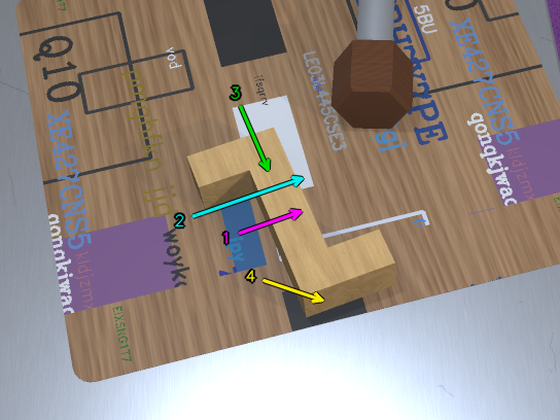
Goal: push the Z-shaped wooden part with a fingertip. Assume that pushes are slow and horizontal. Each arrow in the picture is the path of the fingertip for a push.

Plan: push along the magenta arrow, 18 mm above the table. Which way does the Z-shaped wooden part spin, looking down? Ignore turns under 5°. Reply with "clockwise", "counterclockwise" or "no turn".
no turn
